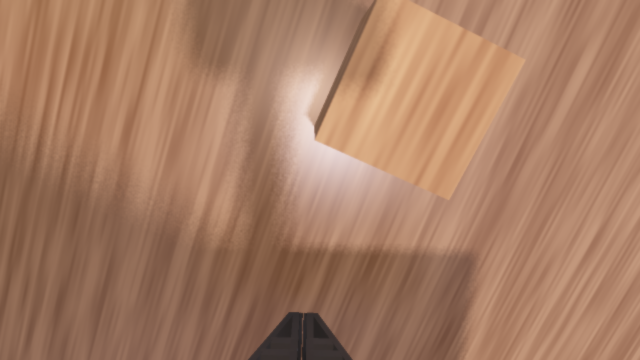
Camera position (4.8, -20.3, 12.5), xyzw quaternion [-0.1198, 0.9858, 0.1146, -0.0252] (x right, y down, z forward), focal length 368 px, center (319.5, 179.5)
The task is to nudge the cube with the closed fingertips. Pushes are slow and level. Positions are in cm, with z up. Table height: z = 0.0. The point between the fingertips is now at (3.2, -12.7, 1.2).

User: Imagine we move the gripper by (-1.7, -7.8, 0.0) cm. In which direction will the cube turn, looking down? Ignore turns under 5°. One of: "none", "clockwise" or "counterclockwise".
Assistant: counterclockwise

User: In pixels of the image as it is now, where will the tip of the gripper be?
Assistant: (418, 113)

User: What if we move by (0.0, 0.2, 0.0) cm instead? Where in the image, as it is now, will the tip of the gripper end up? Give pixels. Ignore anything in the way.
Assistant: (301, 326)

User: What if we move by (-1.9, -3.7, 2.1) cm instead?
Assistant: (399, 267)
